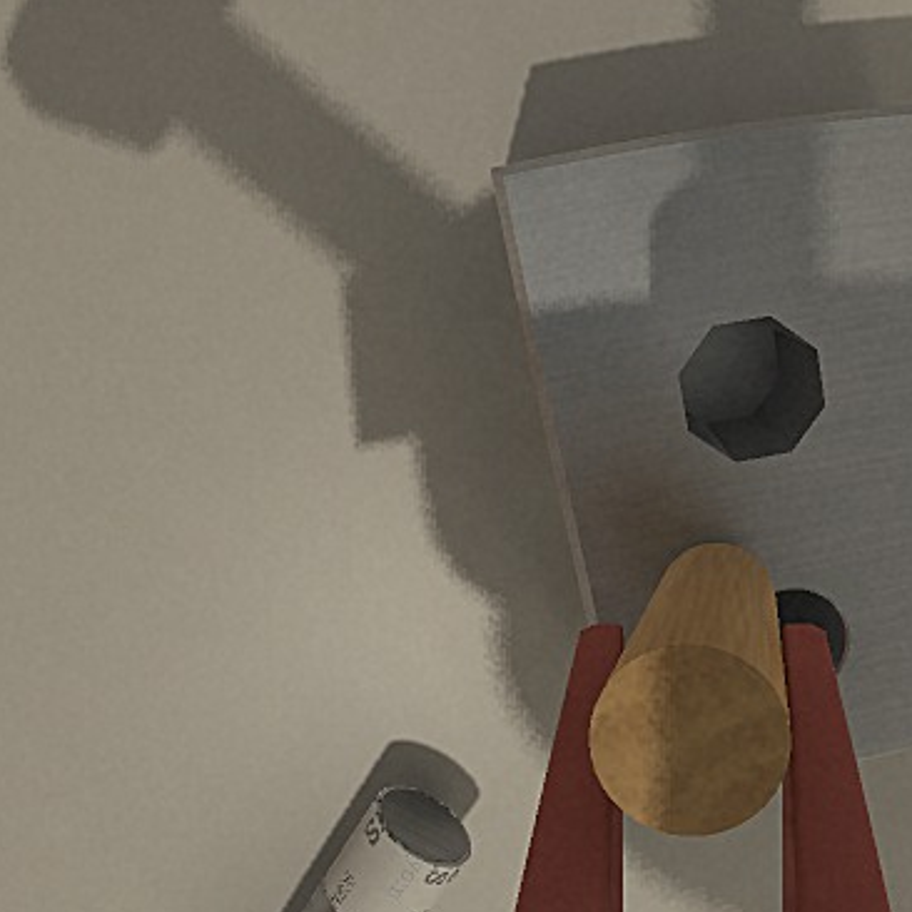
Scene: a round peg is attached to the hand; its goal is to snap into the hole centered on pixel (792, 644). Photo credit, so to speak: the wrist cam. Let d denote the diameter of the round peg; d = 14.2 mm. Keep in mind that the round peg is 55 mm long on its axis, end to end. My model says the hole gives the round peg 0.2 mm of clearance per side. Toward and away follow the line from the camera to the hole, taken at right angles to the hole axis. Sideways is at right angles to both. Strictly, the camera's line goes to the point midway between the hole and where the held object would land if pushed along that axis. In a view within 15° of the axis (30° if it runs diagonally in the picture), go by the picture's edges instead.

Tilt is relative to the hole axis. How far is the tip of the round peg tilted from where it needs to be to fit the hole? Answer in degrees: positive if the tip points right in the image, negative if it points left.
+5°

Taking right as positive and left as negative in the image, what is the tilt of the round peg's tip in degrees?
5°

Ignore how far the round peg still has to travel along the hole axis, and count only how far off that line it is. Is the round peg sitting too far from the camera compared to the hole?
No

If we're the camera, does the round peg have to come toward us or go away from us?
away from us

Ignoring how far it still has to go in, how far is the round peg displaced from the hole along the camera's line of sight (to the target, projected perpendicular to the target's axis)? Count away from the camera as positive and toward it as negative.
-11.1 mm

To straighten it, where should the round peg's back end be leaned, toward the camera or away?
It should be leaned away from the camera.

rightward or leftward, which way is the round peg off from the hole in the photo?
leftward
